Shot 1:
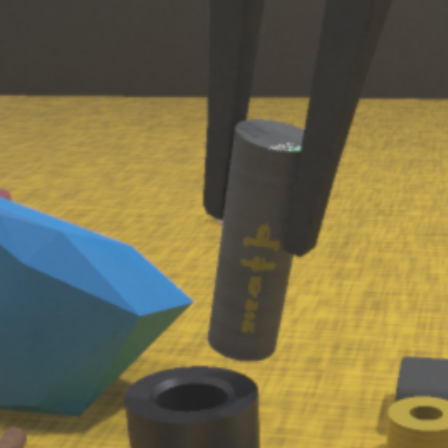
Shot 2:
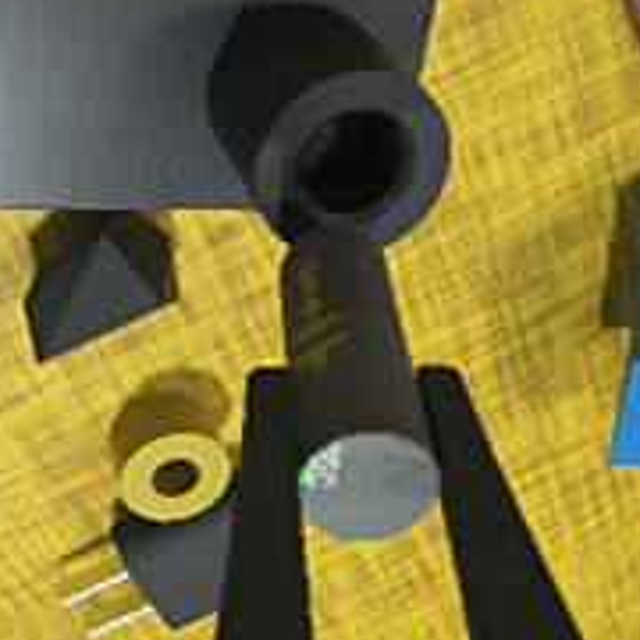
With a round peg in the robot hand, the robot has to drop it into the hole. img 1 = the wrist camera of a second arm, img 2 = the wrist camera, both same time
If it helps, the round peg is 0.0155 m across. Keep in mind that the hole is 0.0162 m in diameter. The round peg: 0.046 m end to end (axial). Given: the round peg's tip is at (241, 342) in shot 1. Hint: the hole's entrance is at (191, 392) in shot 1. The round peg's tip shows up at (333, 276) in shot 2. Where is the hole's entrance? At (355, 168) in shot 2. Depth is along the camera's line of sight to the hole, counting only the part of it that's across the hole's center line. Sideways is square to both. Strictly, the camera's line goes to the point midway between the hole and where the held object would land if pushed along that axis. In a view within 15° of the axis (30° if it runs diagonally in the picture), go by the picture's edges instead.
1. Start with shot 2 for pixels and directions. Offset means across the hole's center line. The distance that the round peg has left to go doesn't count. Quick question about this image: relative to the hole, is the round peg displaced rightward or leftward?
It's displaced leftward.

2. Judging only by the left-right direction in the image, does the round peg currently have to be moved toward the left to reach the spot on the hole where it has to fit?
No

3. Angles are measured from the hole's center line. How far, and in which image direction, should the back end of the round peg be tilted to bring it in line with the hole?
11° to the right

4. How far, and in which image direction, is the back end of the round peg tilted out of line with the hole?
11° to the left

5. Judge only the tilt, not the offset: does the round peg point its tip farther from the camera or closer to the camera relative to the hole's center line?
farther

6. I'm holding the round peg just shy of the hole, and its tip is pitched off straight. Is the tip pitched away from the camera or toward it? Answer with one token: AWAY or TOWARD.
AWAY

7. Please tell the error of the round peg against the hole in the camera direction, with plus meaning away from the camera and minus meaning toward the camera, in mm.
+6.6 mm

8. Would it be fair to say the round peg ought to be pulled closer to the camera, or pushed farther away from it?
pulled
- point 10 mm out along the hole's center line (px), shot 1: (188, 351)
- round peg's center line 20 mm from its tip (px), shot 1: (255, 260)
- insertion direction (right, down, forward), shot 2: [-0.24, -0.47, 0.85]
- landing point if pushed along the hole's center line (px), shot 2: (313, 244)
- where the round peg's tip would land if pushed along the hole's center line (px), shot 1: (243, 380)

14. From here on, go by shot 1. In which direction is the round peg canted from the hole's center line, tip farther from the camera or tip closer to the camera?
farther

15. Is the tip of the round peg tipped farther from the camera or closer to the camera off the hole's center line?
farther
